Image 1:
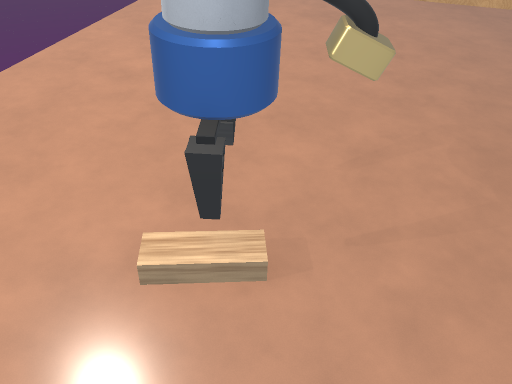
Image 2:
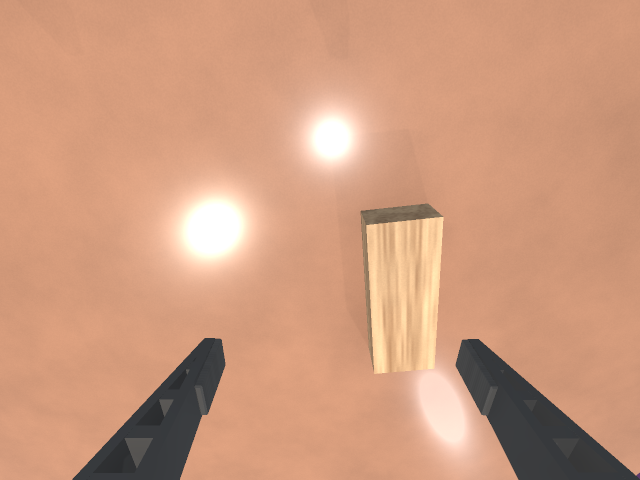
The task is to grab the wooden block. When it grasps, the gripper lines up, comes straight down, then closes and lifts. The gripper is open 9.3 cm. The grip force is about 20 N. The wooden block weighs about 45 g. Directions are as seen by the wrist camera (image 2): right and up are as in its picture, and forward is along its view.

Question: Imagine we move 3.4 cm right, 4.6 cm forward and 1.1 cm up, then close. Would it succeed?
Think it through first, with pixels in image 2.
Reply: Open fingertips: (312, 300) and (480, 301)
Their height above the table: 1.7 cm
Way in: clear.
The fingers overlap it by 0.4 cm from their tips.
Width at the pads: 3.7 cm
Once gripped, the pads press on it about 5° from head-on.
Weight: about 45 g
Center of mass: (399, 294), 0.0 cm horizontally from the middle of where it's gripped
The pads can hold that.
Answer: Yes.

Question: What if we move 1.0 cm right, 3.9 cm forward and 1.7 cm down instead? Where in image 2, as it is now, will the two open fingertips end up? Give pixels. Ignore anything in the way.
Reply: (266, 356) and (442, 357)

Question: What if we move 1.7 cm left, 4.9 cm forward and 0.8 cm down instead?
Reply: (221, 333) and (386, 333)

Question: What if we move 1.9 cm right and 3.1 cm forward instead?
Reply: (282, 327) and (468, 328)
